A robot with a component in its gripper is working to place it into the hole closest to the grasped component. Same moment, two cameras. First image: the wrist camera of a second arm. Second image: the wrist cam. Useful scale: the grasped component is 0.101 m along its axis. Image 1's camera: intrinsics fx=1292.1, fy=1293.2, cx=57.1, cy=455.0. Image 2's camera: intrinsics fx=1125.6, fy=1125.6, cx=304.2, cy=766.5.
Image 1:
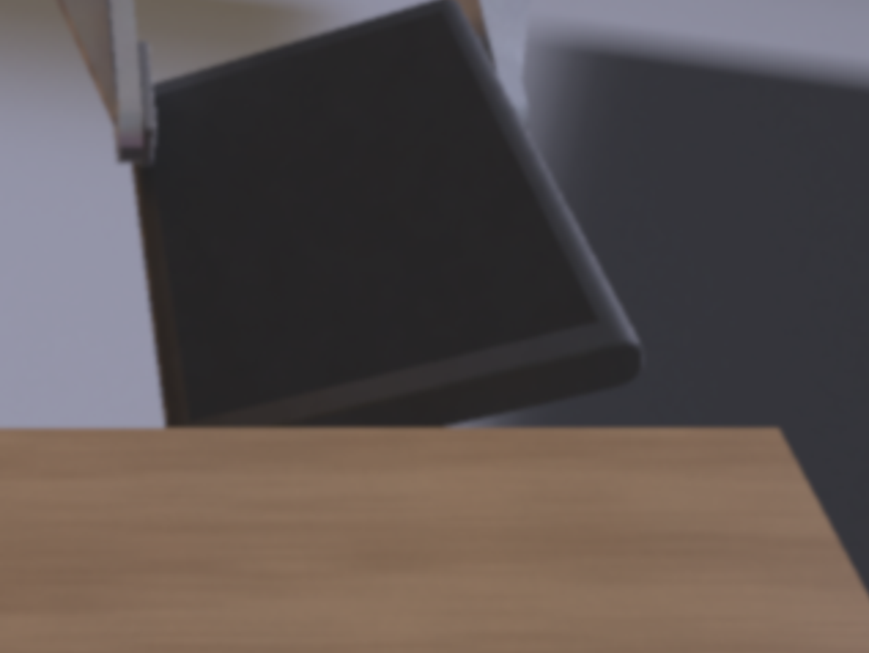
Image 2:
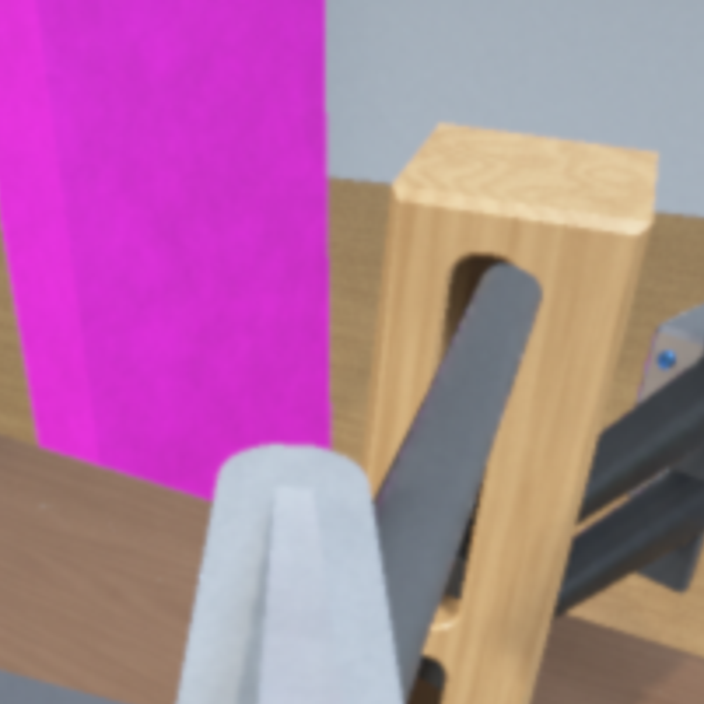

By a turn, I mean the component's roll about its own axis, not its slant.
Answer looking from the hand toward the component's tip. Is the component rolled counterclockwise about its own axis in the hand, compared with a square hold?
no
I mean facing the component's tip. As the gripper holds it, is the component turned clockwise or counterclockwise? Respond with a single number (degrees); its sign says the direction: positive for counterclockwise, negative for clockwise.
18
